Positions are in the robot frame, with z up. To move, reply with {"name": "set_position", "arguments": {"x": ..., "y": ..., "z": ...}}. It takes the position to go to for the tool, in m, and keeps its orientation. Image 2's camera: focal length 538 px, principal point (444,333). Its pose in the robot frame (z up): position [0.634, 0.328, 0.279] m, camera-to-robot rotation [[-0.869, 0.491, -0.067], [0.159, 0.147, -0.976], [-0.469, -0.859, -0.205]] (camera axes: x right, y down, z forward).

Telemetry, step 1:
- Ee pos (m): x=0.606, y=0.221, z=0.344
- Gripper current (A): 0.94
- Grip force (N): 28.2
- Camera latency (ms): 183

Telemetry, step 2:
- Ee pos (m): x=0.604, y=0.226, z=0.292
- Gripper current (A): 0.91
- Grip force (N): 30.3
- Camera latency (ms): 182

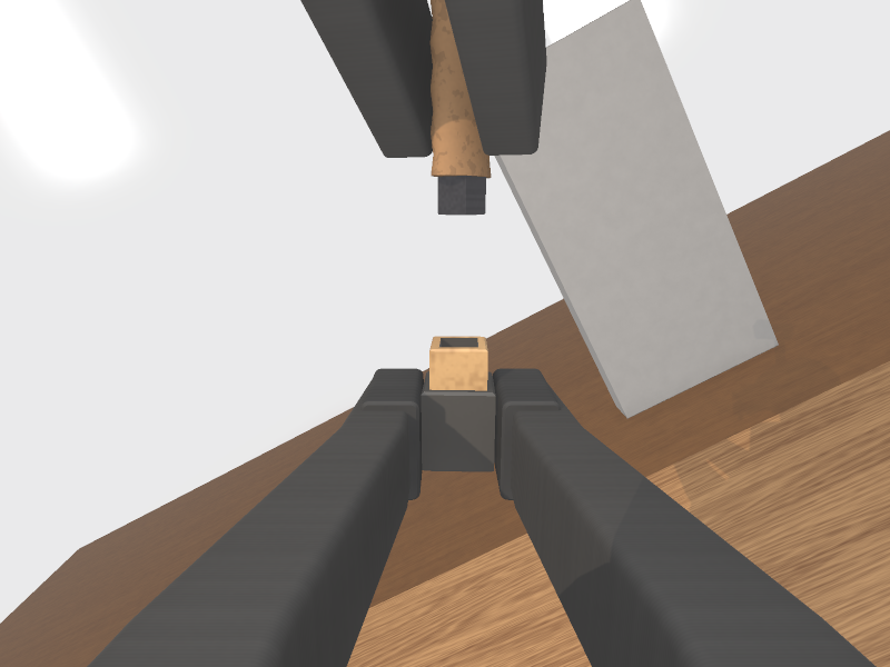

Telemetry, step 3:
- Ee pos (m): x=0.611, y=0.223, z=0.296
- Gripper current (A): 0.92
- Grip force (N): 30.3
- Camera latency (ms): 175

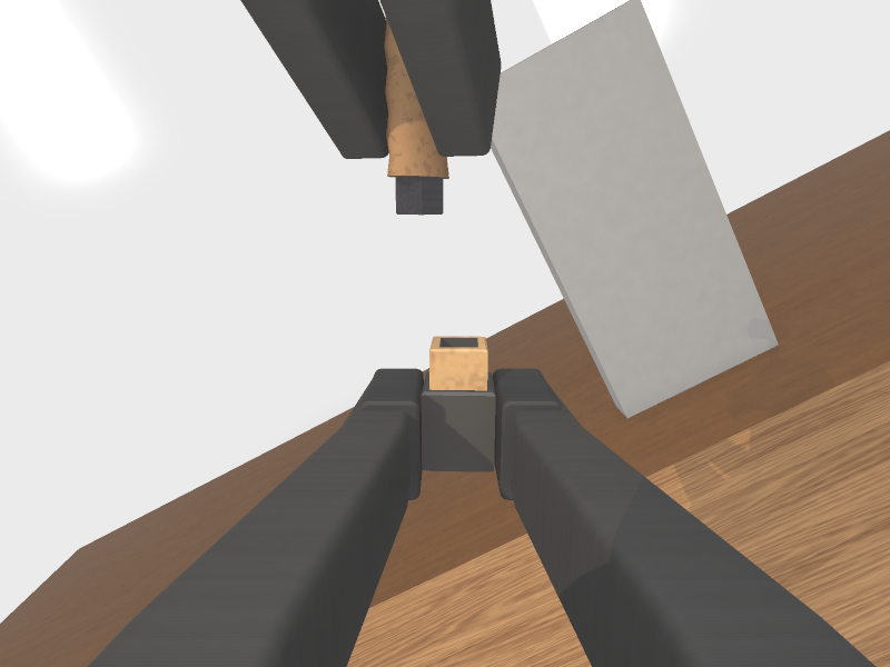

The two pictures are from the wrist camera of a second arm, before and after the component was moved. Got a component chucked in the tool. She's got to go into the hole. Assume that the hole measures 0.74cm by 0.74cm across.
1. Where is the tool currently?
x=0.611, y=0.223, z=0.296

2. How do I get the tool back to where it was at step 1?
{"name": "set_position", "arguments": {"x": 0.606, "y": 0.221, "z": 0.344}}
